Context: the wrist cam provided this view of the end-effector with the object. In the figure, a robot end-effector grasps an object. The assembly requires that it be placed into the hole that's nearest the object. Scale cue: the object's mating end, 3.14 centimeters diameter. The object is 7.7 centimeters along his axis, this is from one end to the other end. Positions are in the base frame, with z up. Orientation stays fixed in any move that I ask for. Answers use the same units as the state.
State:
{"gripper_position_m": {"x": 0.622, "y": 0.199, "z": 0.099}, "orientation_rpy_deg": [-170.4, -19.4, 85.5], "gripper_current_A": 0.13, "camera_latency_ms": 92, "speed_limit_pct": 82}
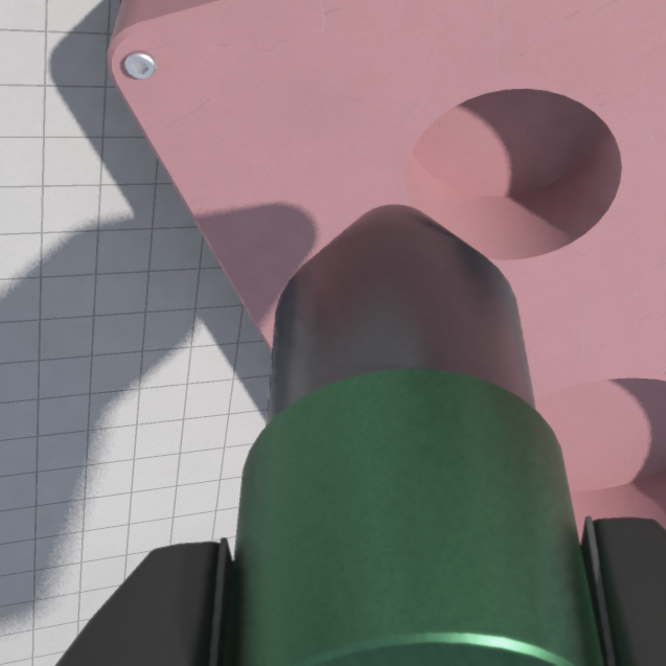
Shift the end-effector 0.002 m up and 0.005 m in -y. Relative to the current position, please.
{"x": 0.000, "y": -0.005, "z": 0.002}
